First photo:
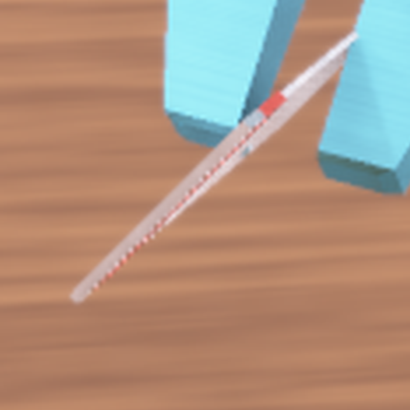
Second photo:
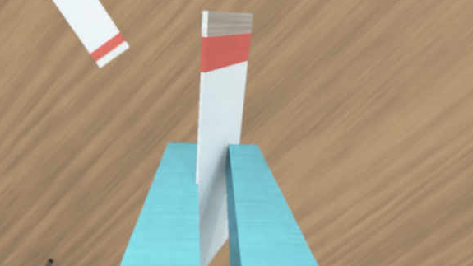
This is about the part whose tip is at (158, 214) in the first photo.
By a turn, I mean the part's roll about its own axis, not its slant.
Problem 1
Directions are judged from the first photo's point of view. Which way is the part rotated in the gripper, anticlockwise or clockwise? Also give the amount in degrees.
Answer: 31° clockwise

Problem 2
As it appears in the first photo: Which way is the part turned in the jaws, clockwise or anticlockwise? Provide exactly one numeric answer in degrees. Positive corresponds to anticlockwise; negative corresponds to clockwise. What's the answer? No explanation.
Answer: -31

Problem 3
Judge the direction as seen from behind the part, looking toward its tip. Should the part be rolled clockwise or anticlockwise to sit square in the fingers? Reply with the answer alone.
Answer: clockwise

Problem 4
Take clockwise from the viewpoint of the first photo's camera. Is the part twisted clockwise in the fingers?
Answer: yes
